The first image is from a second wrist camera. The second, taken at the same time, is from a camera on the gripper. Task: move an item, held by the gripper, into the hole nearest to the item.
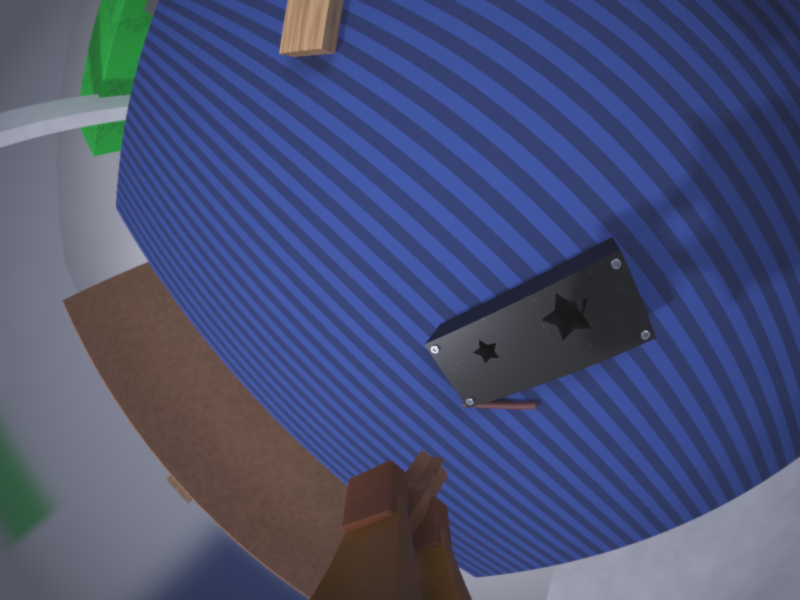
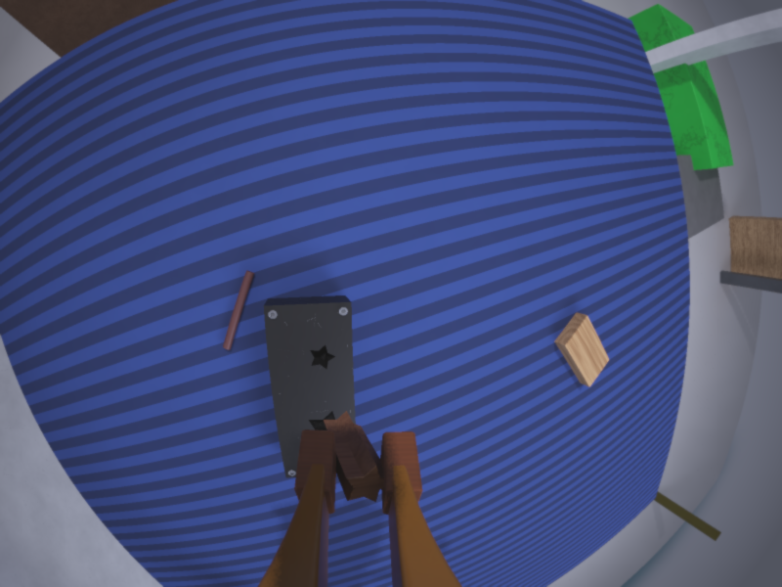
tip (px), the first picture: [431, 463]
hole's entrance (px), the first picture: [486, 351]
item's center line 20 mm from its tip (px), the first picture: [409, 498]
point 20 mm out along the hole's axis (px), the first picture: [478, 369]
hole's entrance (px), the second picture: [321, 357]
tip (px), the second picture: [340, 428]
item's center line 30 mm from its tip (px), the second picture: [361, 473]
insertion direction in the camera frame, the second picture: [-0.27, -0.14, 0.95]
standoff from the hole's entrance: 90.4 mm
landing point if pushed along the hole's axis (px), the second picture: [322, 356]
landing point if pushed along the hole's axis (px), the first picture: [485, 351]
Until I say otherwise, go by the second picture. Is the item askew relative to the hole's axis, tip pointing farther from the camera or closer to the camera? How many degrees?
closer, 1°
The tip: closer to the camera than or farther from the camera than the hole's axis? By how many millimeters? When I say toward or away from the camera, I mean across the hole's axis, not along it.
closer, 0.8 mm
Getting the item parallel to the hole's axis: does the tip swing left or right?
right
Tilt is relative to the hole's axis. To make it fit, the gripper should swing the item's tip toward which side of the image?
Right
